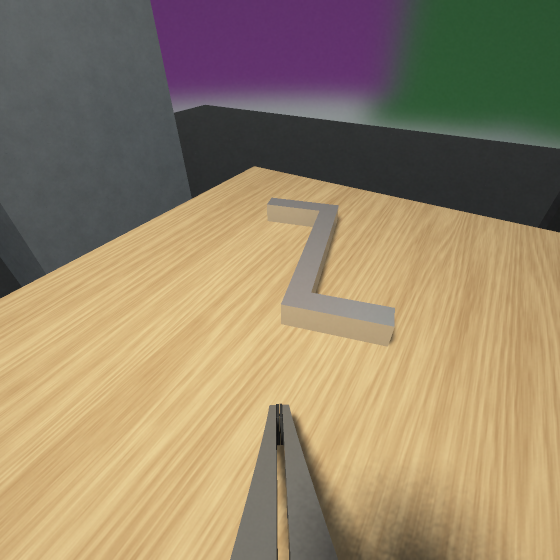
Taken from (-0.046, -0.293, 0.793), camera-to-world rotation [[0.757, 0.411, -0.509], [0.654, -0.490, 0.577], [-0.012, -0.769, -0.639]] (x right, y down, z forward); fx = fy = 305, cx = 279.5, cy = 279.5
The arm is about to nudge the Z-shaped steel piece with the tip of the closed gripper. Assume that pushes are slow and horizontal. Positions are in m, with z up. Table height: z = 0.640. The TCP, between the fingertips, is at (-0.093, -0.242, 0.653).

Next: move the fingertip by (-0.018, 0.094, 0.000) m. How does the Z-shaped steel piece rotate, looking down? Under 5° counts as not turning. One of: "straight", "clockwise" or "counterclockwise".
counterclockwise
